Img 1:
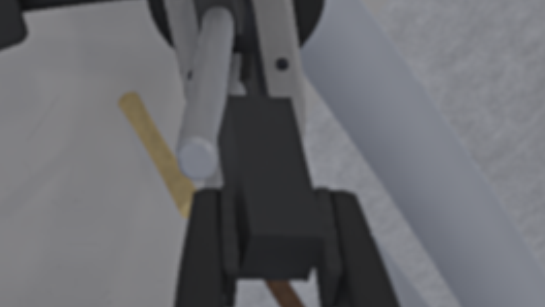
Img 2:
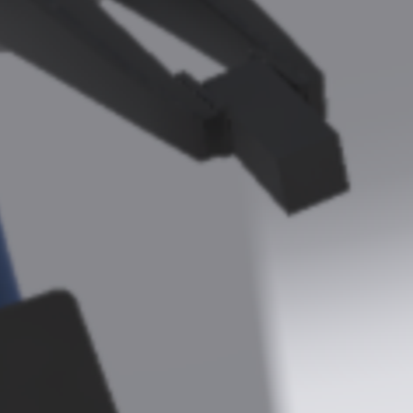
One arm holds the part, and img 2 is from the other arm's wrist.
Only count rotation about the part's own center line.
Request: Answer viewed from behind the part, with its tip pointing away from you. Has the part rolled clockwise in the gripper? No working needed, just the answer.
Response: Yes
